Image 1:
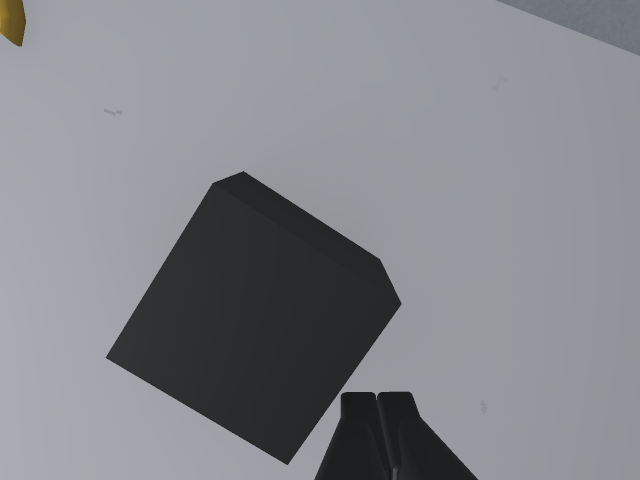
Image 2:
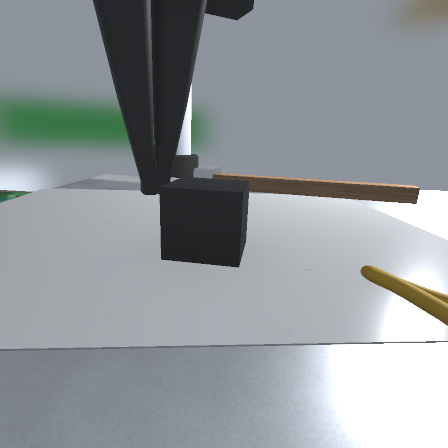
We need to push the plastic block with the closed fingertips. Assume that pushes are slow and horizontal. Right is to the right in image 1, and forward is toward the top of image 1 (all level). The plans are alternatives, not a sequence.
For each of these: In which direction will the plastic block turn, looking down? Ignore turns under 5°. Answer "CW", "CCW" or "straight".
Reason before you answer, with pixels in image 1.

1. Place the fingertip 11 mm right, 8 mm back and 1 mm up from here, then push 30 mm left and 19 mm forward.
Center of mass: (263, 301)
Path: (431, 456) to (278, 366)
Looking along the push, its line passes 6 mm left of the center of mass.
Pushing on the left turns it clockwise.
Answer: CW

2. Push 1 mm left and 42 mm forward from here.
Center of mass: (263, 301)
Path: (376, 415) to (377, 206)
Looking along the push, its line passes 23 mm right of the center of mass.
Pushing on the right turns it counterclockwise.
Answer: CCW
